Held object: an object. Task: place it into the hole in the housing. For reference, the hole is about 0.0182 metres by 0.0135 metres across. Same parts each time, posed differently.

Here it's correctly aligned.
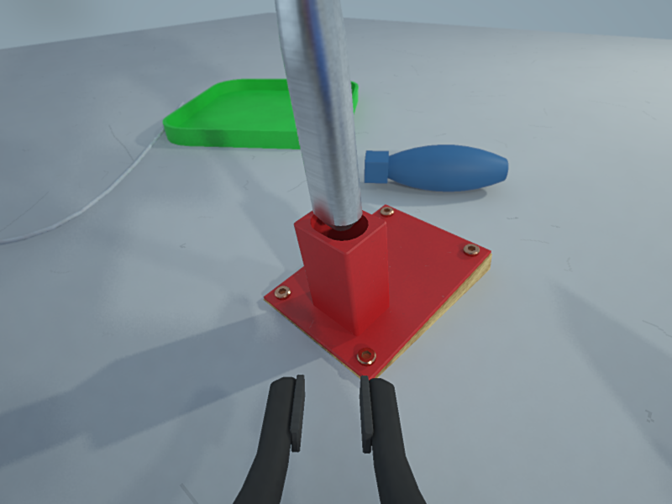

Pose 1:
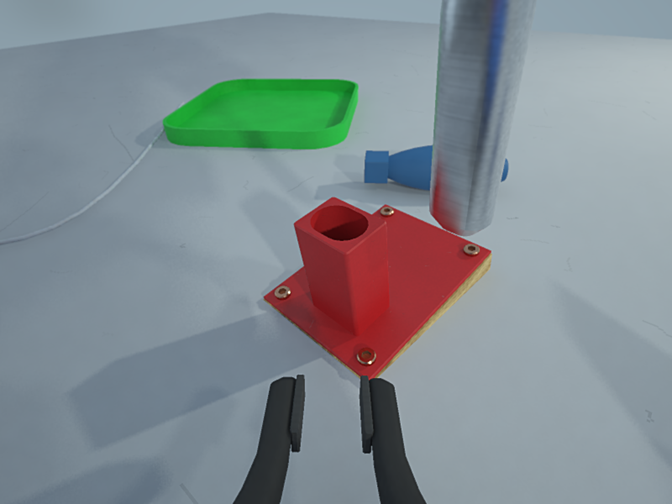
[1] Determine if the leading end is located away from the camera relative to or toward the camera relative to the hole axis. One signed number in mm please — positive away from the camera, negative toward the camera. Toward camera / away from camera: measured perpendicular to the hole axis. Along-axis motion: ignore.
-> -9
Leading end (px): (458, 225)

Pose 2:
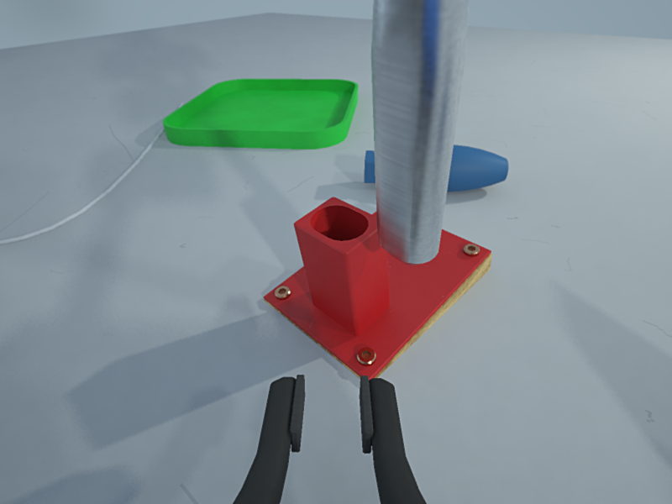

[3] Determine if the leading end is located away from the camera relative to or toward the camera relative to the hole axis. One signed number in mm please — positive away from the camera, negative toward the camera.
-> -17
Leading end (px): (407, 252)

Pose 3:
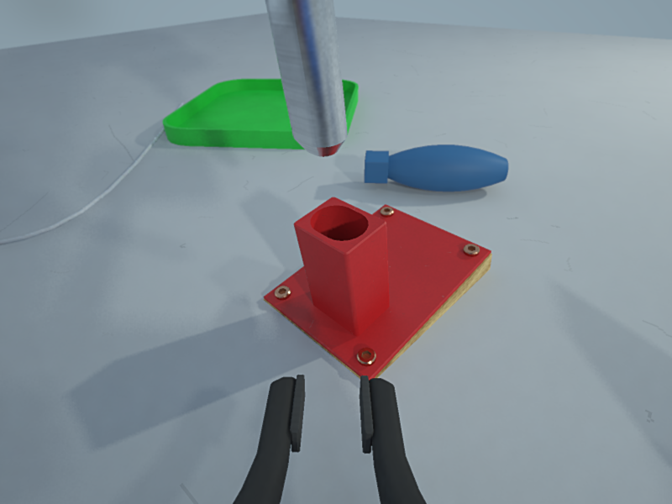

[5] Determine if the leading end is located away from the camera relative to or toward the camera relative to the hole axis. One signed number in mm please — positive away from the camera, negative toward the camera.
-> +5
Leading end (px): (322, 149)

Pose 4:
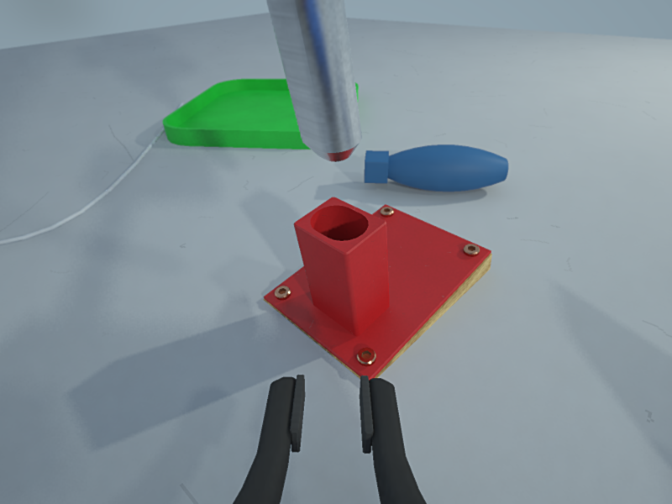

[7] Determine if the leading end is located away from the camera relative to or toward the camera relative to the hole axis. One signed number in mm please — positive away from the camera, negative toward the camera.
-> -5
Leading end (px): (334, 152)

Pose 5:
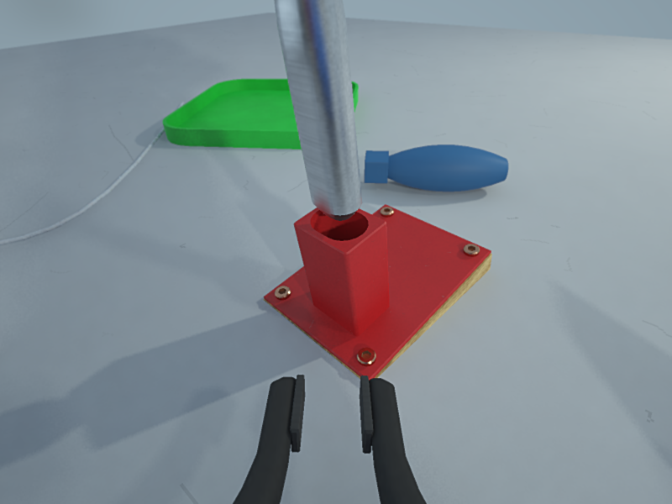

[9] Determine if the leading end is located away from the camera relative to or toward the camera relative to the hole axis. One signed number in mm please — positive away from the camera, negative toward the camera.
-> 0
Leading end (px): (338, 211)

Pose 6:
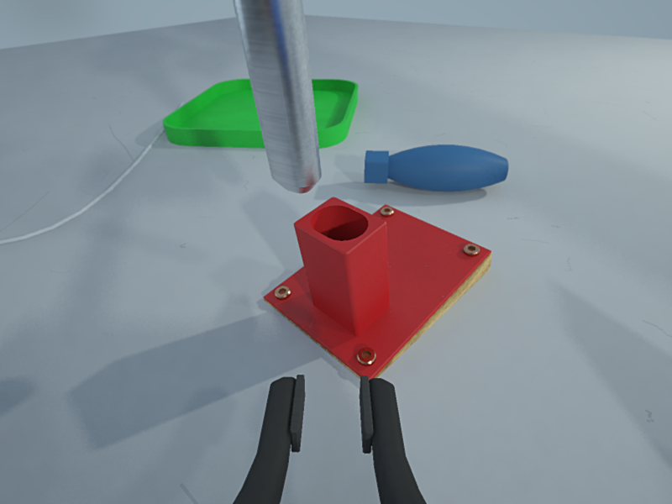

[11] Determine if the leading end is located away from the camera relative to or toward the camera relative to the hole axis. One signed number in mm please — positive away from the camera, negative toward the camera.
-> +11
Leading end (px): (298, 185)

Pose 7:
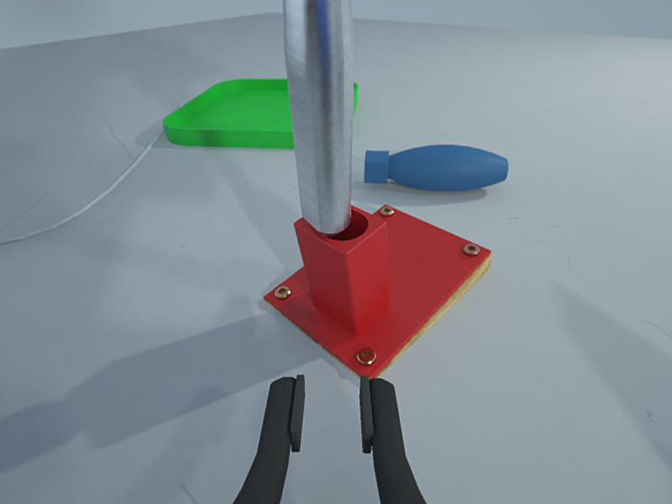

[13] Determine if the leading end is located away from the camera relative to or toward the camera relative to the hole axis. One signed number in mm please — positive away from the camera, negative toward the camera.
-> -2
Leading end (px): (325, 225)
